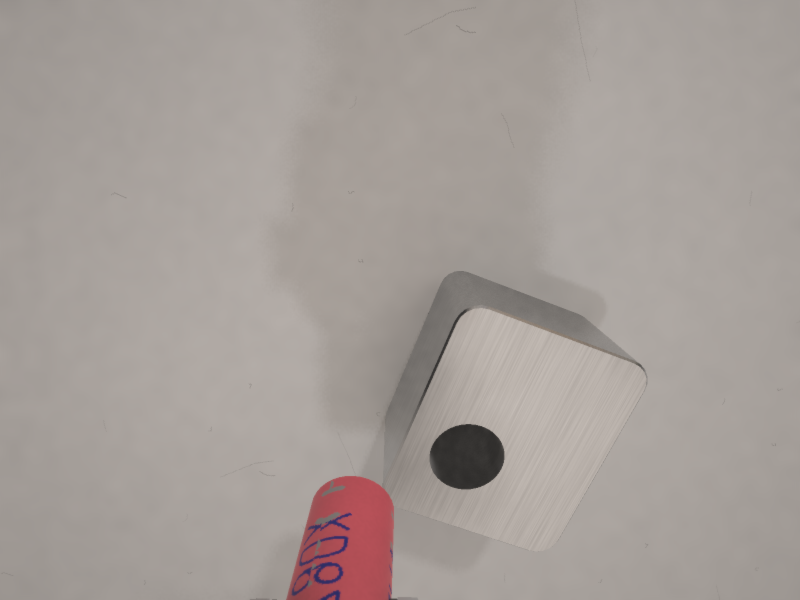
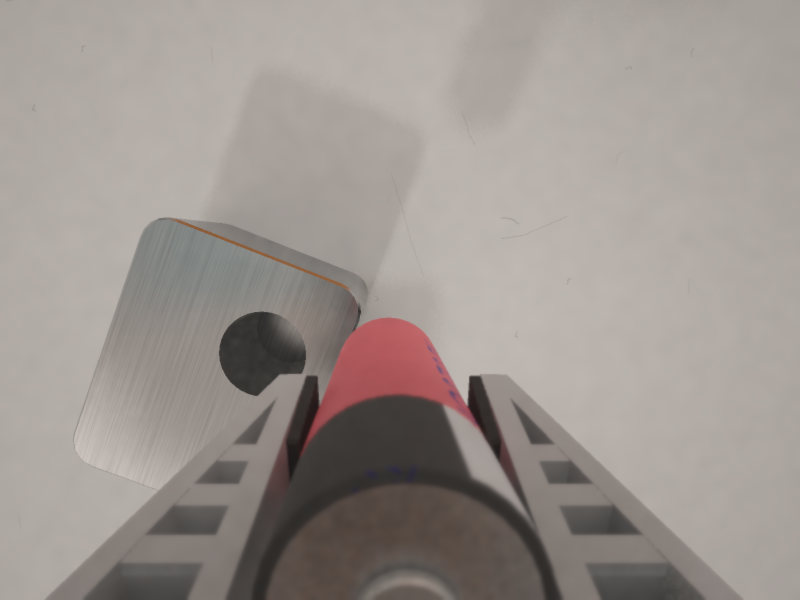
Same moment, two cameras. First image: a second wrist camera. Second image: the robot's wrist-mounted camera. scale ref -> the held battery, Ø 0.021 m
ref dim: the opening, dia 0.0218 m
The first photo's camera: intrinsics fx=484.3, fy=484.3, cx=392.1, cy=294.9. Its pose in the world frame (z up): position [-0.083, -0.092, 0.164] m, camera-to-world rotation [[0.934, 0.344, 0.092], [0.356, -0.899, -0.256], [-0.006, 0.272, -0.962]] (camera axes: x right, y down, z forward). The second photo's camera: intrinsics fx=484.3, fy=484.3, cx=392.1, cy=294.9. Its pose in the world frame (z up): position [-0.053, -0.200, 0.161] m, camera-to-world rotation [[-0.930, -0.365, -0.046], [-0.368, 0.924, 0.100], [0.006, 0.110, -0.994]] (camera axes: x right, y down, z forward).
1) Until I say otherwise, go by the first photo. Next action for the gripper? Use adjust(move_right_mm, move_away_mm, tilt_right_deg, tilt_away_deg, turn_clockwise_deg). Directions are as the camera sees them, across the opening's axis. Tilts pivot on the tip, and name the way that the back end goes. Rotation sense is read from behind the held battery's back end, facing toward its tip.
adjust(31.6, -0.4, 1, -1, 0)
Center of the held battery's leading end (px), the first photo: (352, 510)
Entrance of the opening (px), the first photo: (466, 457)
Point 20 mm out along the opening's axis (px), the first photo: (478, 505)
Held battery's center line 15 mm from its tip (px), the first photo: (345, 557)
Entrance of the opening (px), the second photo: (262, 354)
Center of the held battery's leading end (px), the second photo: (388, 366)
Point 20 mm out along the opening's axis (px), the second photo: (237, 376)
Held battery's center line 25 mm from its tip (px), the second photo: (390, 404)
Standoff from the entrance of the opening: 19.2 mm
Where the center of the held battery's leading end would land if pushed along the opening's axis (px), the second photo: (388, 346)
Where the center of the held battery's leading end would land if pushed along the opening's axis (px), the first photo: (358, 464)
